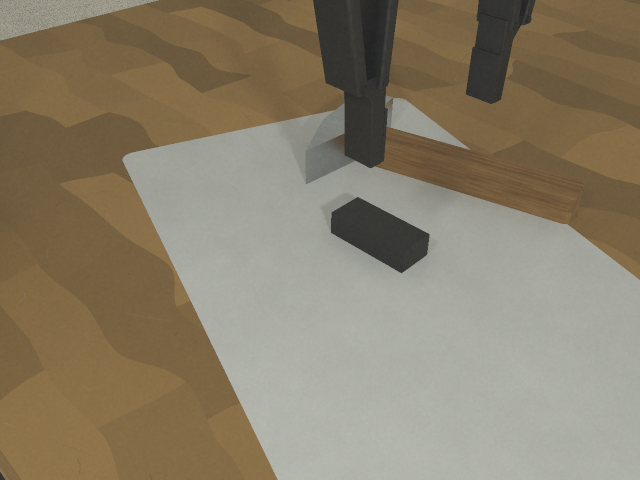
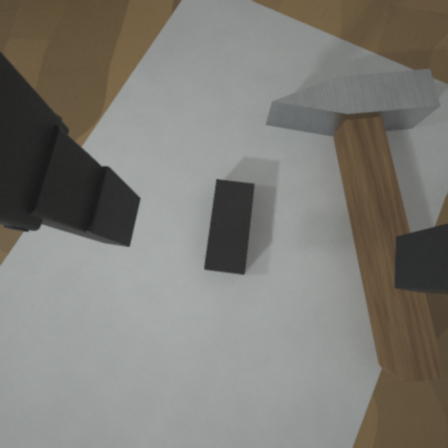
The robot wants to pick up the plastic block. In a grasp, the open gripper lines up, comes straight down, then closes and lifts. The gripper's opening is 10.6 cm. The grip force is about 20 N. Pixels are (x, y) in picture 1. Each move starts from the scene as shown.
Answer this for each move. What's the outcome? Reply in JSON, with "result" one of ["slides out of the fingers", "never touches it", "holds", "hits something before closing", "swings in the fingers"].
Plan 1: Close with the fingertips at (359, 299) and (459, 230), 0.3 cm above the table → {"result": "holds"}
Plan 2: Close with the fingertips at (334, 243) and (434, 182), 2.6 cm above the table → {"result": "never touches it"}
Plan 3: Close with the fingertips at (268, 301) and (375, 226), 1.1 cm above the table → {"result": "hits something before closing"}
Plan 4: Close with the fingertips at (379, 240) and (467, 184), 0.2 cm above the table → {"result": "hits something before closing"}
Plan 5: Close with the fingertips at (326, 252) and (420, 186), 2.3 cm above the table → {"result": "never touches it"}
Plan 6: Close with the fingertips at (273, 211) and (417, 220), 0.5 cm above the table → {"result": "slides out of the fingers"}
